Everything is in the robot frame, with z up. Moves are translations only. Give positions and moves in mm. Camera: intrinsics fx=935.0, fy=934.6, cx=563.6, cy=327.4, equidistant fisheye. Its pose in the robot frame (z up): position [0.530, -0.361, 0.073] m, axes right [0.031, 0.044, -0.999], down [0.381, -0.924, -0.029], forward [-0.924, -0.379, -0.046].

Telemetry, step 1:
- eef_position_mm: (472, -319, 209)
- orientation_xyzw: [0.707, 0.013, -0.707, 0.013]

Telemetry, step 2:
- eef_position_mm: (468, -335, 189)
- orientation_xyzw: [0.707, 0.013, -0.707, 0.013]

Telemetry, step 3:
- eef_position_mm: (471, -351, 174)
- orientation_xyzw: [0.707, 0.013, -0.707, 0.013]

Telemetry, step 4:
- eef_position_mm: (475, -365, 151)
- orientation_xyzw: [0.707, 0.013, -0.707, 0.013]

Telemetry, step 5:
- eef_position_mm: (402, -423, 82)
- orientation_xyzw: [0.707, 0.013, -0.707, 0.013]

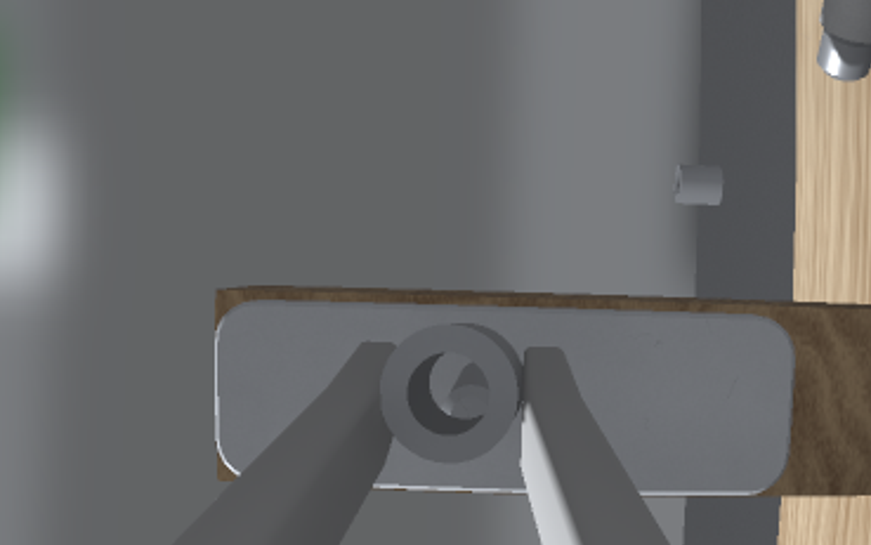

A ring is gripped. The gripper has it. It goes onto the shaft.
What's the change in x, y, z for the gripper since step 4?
(-73, -58, -69)

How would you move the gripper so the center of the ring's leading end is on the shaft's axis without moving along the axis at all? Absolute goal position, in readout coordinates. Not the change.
(404, -430, 81)
